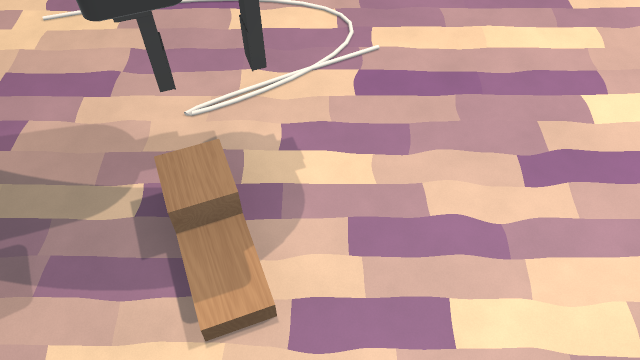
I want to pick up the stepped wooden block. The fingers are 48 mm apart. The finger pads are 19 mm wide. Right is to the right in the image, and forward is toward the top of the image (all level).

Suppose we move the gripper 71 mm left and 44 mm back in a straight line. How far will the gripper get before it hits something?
All the way
